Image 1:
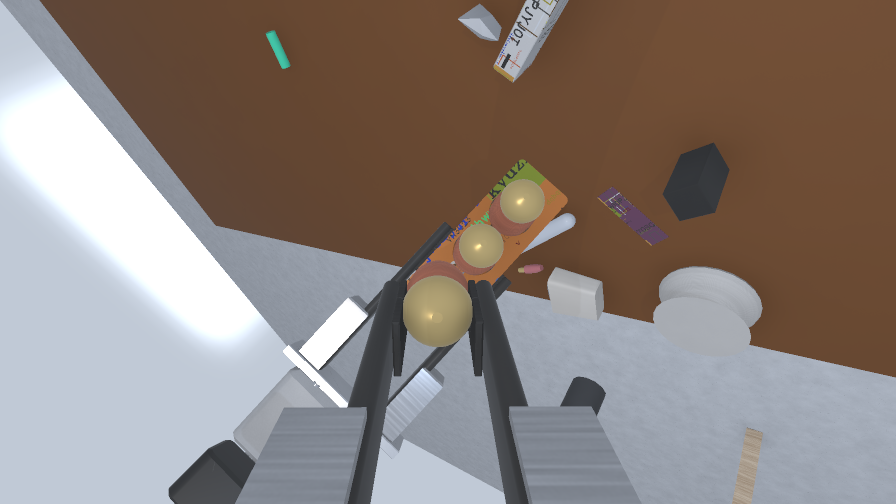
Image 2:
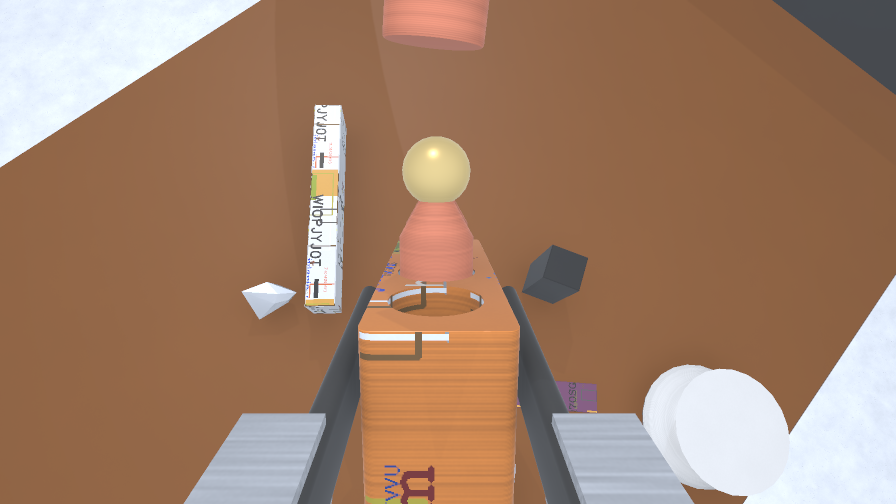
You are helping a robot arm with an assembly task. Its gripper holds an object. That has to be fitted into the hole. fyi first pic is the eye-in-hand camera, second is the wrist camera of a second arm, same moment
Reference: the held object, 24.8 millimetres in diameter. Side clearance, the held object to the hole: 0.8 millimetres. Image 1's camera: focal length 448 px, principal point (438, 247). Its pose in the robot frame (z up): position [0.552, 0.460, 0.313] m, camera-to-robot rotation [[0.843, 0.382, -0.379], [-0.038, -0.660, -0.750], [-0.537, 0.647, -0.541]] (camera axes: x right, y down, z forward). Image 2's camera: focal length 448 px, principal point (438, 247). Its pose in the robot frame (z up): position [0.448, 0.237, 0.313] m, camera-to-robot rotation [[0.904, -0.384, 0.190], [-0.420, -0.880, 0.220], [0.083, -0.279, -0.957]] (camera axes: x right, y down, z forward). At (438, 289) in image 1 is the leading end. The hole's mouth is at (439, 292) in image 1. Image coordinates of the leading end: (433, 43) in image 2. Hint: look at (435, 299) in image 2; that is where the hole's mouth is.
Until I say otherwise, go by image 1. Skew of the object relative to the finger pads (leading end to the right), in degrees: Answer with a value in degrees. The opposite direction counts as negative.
0.4
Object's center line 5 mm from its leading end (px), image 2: (435, 20)
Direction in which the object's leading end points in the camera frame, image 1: [0.00, -0.04, 1.00]
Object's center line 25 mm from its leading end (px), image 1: (438, 298)
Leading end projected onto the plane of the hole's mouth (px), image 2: (433, 299)
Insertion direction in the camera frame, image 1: [0.00, 0.11, 0.99]
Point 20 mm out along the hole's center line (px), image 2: (435, 227)
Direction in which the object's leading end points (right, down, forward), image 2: [-0.10, 0.95, 0.31]
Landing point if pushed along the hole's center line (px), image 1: (438, 291)
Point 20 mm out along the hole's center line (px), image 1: (439, 291)
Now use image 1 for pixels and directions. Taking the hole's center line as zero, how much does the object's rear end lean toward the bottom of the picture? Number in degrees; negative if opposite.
8.6
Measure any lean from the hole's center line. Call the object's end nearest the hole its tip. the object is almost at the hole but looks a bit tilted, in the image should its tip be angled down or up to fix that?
its tip should be angled down.
